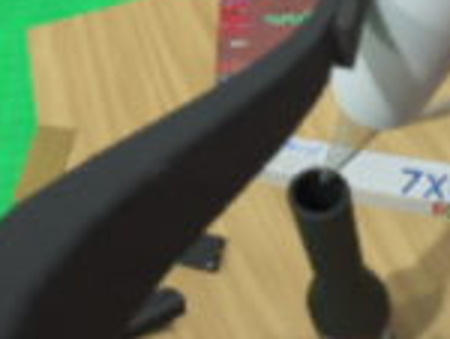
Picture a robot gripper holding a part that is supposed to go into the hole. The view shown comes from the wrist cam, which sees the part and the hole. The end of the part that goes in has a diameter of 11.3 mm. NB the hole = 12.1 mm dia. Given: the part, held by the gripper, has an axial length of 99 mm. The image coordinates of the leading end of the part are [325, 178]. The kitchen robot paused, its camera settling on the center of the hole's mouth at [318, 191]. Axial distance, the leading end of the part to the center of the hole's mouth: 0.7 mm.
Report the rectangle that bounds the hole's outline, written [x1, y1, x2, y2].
[292, 170, 343, 213]

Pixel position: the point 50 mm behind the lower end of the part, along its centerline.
[378, 90]

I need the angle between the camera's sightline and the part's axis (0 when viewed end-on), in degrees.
22°

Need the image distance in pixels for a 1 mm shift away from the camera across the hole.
3.5

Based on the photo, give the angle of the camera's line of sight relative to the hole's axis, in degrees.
29°

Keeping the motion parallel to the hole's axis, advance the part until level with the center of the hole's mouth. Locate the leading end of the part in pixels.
[325, 180]

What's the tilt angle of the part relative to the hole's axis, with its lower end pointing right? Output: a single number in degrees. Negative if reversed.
-14

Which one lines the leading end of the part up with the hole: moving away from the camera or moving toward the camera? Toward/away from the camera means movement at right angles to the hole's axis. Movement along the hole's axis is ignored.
toward

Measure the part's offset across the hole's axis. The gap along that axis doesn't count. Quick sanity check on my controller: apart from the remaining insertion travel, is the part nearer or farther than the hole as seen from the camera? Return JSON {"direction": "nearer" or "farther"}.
{"direction": "farther"}

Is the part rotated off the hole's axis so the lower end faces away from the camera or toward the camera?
away

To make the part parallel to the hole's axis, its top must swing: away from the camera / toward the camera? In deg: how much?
away, 13°
